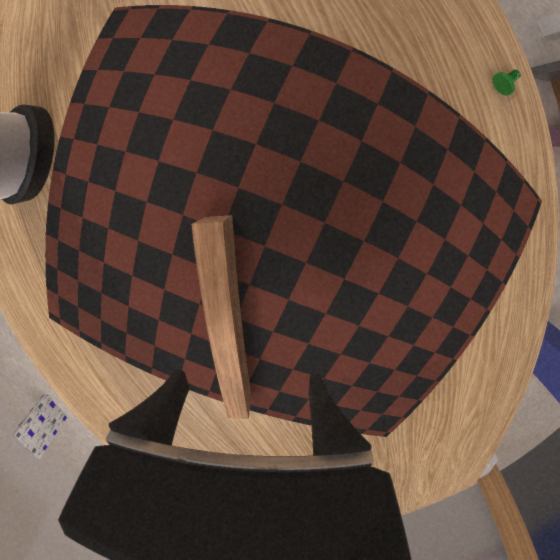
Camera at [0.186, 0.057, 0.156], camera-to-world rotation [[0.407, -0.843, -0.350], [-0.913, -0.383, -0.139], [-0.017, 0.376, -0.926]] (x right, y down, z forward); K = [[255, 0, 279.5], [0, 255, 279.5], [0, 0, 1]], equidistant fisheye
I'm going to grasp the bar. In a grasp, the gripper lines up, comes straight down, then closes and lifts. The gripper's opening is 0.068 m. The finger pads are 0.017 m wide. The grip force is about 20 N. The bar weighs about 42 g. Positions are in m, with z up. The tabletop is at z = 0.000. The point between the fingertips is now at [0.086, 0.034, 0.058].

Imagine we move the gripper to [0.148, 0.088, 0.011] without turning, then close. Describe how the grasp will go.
It's held firmly, and lifts cleanly.

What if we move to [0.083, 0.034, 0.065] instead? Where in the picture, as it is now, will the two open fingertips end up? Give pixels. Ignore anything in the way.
[182, 391] and [307, 397]

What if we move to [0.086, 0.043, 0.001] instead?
[200, 322] and [292, 323]

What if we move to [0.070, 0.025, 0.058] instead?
[197, 401] and [310, 406]

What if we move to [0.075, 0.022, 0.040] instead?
[209, 377] and [315, 379]

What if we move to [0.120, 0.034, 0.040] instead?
[211, 318] and [336, 318]

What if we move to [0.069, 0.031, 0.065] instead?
[183, 407] and [300, 414]

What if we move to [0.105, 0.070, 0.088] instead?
[105, 364] and [253, 379]

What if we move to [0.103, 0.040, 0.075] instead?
[173, 377] and [318, 383]
